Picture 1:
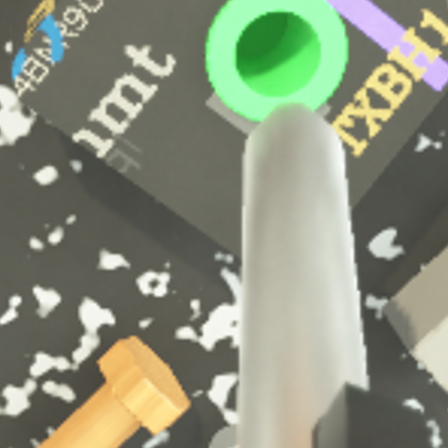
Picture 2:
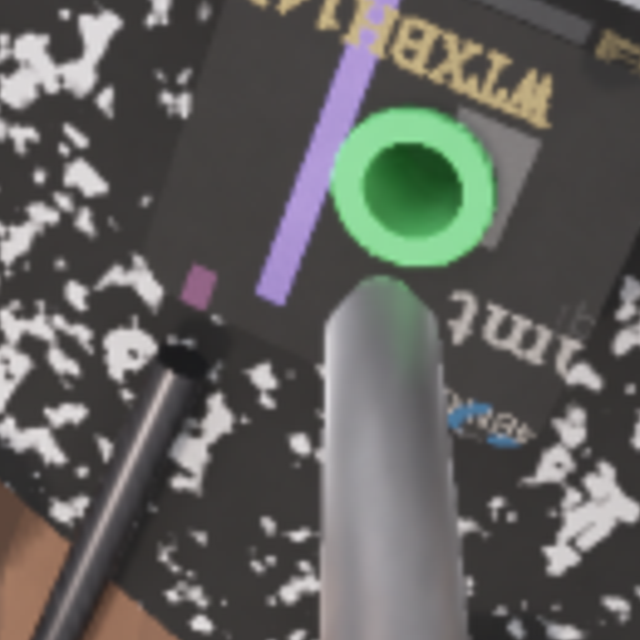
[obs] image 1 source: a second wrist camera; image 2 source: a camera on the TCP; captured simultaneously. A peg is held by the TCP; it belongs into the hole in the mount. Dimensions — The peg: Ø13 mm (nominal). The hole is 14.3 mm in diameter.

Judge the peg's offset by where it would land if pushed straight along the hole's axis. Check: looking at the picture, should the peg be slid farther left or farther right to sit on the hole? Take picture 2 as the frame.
Farther left

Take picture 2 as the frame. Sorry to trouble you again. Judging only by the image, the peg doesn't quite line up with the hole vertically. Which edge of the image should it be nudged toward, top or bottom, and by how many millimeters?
Top, 3.2 mm

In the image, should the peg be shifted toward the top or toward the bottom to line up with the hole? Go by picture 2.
Toward the top

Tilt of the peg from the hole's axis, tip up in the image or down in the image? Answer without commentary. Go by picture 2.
up

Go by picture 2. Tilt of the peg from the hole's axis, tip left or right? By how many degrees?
16 degrees left

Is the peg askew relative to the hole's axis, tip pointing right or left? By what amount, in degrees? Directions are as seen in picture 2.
16 degrees left

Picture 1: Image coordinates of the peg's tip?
(292, 123)

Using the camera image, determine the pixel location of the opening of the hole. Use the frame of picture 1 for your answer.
(277, 54)

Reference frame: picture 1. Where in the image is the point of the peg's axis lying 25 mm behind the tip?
(296, 232)

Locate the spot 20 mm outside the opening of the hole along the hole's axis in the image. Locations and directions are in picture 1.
(306, 89)

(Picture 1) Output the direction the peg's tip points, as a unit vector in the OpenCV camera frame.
[0.01, -0.37, 0.93]

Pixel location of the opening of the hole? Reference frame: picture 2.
(412, 190)

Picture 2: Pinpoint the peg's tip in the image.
(380, 302)

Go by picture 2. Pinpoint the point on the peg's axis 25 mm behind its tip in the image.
(385, 424)

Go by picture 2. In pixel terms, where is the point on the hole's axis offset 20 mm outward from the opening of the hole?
(374, 245)

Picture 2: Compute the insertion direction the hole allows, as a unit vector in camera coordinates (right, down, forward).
[0.29, -0.26, 0.92]

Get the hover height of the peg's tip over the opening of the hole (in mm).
29.3

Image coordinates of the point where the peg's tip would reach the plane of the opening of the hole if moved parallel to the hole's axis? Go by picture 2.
(435, 215)

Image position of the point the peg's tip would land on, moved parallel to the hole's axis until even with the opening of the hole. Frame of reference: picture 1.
(252, 67)

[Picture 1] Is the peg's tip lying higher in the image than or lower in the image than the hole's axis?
lower

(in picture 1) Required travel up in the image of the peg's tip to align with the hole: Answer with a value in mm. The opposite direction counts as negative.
2.0

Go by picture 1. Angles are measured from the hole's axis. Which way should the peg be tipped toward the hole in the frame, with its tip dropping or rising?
dropping
